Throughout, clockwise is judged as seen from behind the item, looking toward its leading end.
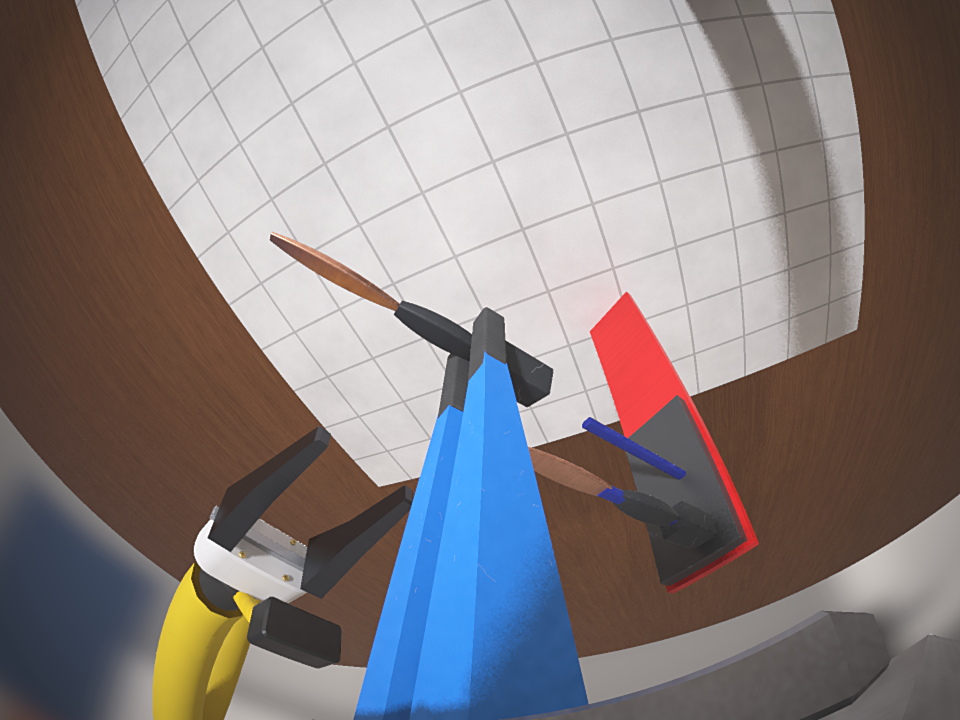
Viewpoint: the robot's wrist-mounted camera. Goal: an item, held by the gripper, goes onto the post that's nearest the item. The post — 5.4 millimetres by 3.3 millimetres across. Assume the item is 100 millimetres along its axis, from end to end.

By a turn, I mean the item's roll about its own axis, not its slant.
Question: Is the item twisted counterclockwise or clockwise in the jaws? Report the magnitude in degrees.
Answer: Clockwise, 21 deg
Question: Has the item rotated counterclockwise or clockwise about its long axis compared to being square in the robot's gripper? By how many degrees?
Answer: Clockwise, 21 deg
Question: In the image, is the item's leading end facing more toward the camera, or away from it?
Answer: Away
